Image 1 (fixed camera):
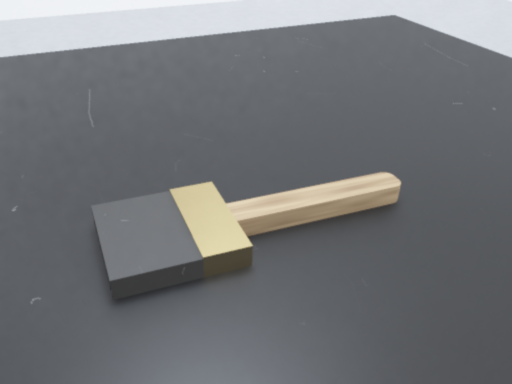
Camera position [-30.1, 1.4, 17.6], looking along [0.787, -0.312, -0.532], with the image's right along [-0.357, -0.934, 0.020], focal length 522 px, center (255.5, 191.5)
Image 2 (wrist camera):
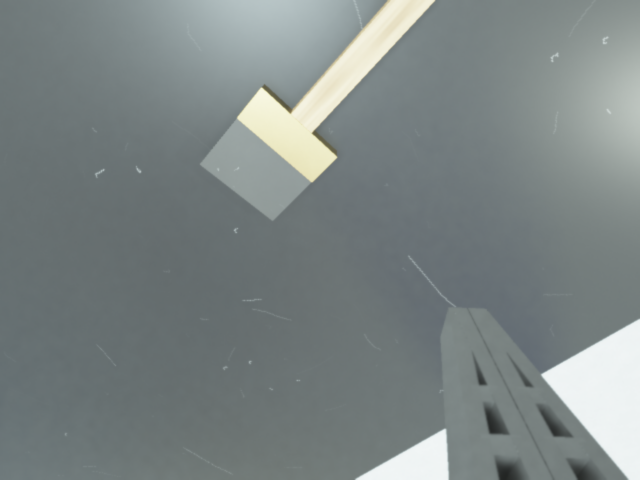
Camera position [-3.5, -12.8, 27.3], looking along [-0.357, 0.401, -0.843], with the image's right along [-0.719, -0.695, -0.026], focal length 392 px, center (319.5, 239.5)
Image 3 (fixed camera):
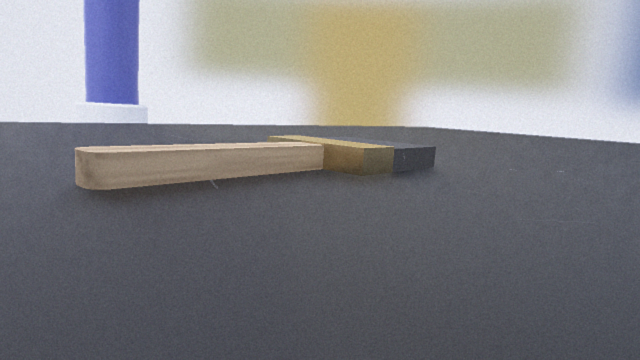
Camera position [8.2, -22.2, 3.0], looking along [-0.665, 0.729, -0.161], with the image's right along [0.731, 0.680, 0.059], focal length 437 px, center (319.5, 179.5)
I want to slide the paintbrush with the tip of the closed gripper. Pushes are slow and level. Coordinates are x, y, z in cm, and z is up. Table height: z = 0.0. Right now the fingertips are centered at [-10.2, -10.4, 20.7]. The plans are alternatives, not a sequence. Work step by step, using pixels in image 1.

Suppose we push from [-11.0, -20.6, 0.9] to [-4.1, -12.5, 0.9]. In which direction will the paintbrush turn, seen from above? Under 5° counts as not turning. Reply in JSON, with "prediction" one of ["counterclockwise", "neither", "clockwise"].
Center of mass: [221, 222]
Path: [484, 205] to [308, 171]
Looking along the push, its line passes 6.9 cm right of the center of mass.
Pushing on the right turns it counterclockwise.
Answer: {"prediction": "counterclockwise"}

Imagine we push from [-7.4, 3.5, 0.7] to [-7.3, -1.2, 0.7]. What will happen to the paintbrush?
Center of mass: [221, 222]
Path: [48, 257] to [141, 237]
Looking along the push, its line passes 0.1 cm left of the center of mass.
That leaves almost no lever to turn it.
Answer: It slides along with almost no turn.

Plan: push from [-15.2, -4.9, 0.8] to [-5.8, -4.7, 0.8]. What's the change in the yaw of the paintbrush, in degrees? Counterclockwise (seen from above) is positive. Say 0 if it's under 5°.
Center of mass: [221, 222]
Path: [262, 323] to [199, 209]
Looking along the push, its line passes 0.9 cm left of the center of mass.
Pushing on the left turns it clockwise.
Answer: -23

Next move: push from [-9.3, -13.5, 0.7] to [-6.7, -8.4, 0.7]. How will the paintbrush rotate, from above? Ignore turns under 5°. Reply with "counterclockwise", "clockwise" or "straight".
Center of mass: [221, 222]
Path: [362, 214] to [263, 207]
Looking along the push, its line passes 1.7 cm right of the center of mass.
Pushing on the right turns it counterclockwise.
Answer: counterclockwise
